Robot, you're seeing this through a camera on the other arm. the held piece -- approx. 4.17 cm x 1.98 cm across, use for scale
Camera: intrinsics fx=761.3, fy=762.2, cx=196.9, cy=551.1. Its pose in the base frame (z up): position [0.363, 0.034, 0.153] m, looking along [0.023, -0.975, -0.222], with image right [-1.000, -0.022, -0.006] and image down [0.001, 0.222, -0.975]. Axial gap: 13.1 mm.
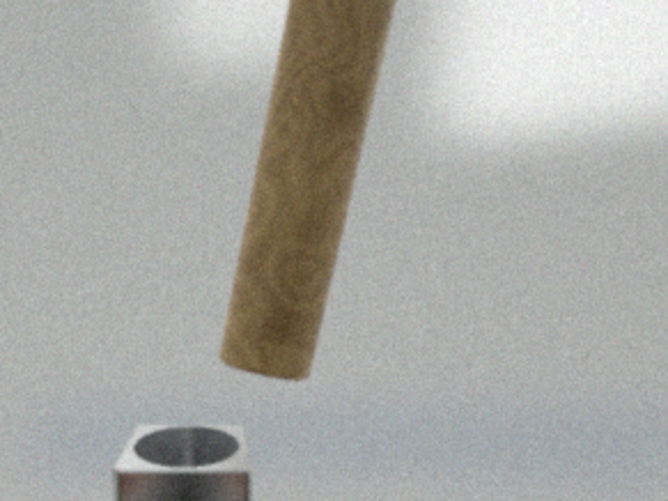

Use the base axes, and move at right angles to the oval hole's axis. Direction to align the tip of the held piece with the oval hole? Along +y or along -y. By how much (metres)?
Hard to tell from this view: probably between 0.0060 m +y and 0.0170 m +y. I'd look again from closer, or from another side.
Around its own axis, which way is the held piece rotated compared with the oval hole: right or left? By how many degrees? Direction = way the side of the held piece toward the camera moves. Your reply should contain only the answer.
Left, 2°
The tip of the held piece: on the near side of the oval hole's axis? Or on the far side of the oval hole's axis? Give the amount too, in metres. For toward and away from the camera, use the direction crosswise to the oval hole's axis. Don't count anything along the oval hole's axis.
Can't tell exactly from this view: probably between 0.0080 m to the far side and 0.0190 m to the far side. A closer look or another angle would help.
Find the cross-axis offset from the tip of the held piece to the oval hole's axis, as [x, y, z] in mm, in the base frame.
[15.9, 14.9, -1.5]
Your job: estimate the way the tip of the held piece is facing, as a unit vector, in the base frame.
[0.20, -0.07, -0.98]
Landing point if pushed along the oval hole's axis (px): (261, 431)
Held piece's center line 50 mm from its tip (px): (318, 113)
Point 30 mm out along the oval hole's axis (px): (185, 287)
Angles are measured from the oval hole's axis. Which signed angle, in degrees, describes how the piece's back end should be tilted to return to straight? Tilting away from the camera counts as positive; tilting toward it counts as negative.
-2°
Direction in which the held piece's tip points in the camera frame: [-0.19, 0.94, 0.29]
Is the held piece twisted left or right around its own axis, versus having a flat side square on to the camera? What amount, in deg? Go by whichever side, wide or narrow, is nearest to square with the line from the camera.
Right, 3°
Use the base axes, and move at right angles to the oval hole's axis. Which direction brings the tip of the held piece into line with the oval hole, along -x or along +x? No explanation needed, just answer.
+x
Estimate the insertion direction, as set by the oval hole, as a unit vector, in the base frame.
[0.01, -0.11, -0.99]
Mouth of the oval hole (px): (186, 444)
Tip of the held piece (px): (262, 370)
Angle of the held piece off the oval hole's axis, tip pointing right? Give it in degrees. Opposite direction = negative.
-11
